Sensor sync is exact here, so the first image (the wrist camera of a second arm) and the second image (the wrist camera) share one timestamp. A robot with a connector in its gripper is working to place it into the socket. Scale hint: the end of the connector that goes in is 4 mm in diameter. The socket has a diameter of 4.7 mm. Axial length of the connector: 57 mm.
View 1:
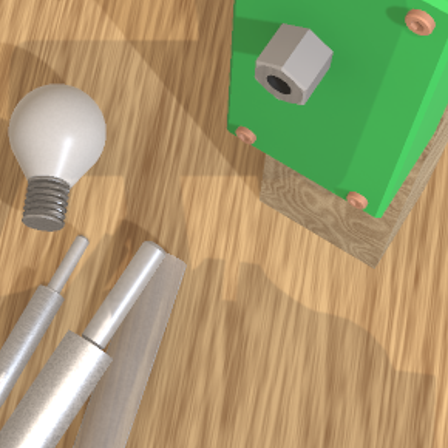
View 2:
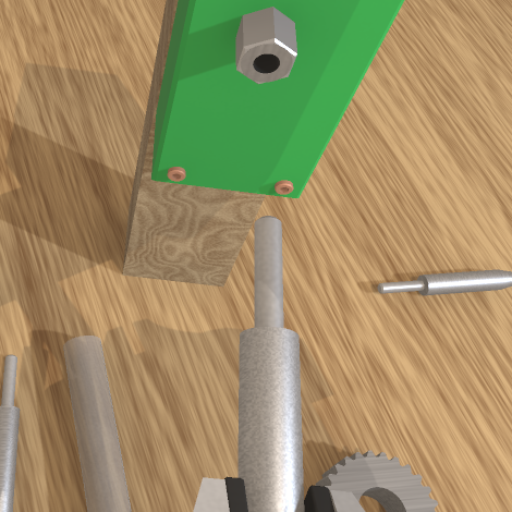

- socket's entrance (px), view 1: x=279, y=84
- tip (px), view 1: x=156, y=245
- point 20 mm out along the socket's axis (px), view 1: x=212, y=179
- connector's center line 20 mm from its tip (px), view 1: x=83, y=356
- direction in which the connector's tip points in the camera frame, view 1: [0.54, -0.81, 0.22]
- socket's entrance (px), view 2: x=266, y=63
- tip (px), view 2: x=268, y=220
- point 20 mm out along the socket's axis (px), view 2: x=270, y=150
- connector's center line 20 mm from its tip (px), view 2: x=269, y=350
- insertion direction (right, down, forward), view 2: [0.07, -0.83, 0.56]
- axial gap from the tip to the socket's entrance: 34 mm
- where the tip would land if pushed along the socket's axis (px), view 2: x=261, y=60
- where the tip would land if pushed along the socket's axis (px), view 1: x=273, y=79
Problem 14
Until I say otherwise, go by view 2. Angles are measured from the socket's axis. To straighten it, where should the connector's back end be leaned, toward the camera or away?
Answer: It should be leaned toward the camera.
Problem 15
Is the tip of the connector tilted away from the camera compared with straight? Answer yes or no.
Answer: no
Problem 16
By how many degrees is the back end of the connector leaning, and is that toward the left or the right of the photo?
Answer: 2°, toward the left.
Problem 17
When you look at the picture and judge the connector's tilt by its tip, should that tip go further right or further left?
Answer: The tip should go further left.
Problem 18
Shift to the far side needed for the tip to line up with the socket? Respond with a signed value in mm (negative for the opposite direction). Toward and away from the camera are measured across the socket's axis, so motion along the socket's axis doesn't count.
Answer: 1
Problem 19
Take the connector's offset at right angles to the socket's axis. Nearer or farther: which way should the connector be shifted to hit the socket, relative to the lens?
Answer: Farther
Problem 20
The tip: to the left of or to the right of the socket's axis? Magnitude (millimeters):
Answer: 1 mm left
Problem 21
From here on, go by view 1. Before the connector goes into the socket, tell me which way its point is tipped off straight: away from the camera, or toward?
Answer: Toward
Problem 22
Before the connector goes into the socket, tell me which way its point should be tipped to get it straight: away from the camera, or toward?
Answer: Away
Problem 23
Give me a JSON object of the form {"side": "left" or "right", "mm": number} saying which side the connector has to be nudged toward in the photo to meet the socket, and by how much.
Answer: {"side": "right", "mm": 1}
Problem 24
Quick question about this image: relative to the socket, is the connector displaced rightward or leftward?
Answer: It's displaced leftward.
